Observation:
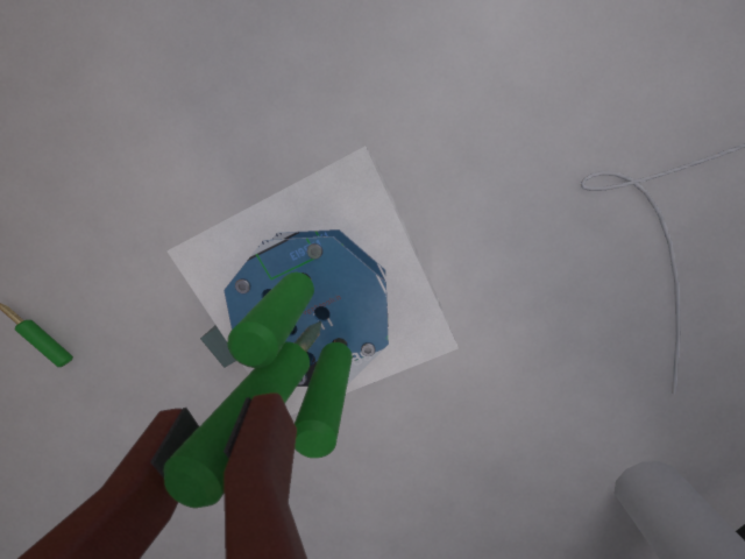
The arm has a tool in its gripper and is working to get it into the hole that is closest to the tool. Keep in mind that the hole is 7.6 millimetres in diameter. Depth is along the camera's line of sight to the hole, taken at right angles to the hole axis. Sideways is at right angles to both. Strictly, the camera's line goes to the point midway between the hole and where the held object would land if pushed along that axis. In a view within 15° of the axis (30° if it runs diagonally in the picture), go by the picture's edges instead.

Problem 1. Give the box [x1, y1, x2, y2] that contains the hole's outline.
[313, 306, 330, 321]
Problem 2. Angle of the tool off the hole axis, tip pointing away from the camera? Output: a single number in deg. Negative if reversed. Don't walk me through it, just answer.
-6
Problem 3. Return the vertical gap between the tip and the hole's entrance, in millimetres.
9.1 mm
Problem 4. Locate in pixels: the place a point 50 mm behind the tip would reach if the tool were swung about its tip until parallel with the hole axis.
[287, 395]
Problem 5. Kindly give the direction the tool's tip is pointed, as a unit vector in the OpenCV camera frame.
[0.22, -0.33, 0.92]
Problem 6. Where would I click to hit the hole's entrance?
[321, 314]
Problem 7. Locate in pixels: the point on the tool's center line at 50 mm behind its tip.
[258, 399]
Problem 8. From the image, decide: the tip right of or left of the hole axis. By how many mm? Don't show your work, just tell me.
Right, 1.0 mm
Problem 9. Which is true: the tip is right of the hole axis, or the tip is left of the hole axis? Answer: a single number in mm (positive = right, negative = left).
1.0
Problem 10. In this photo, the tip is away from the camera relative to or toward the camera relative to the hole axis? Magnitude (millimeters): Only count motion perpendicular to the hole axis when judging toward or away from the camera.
Toward, 0.8 mm
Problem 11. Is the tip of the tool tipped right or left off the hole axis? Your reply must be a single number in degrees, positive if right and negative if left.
8
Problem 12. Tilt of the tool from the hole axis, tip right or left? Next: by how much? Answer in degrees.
Right, 8°
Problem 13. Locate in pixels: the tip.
[320, 321]
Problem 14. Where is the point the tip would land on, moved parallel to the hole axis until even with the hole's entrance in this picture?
[324, 313]
